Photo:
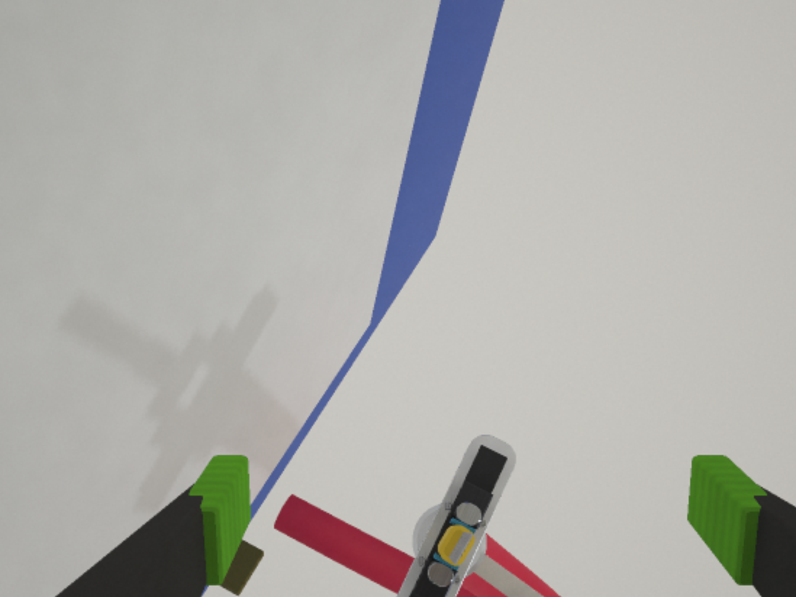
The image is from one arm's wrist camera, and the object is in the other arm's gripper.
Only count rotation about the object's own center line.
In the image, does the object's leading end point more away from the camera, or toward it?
Toward

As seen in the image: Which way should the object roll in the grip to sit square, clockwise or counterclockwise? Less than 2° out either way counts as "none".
Counterclockwise

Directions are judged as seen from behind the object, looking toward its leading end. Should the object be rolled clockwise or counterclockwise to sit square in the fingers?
Clockwise

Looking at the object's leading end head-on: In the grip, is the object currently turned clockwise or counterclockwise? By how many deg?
Clockwise, 5.7°
